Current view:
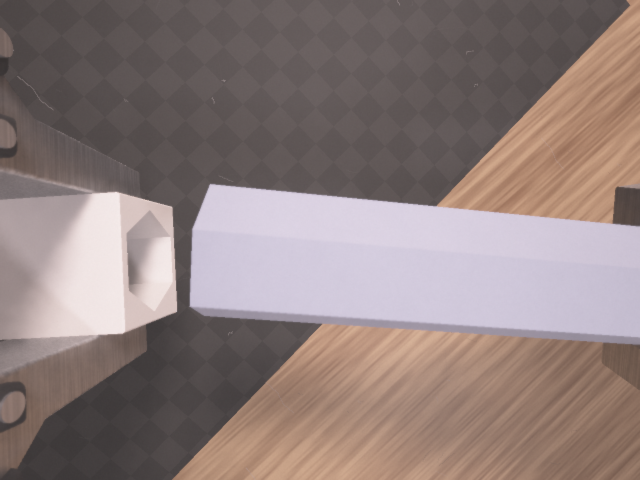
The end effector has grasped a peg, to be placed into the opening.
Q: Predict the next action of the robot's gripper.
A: Tilt the peg's rear end 8° up in the image and 7° closer to the camera, pivoting on its leading end. Roll it 13° clockwise, as seen from its rear end. Move the peg 1 mm down in the image and 29 mm farther from the camera. Then slide it straight in.
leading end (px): (207, 252)
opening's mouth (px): (152, 260)
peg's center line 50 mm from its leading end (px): (454, 272)
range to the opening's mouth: 11.1 cm
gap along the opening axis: 25 mm
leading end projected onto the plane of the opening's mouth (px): (78, 259)
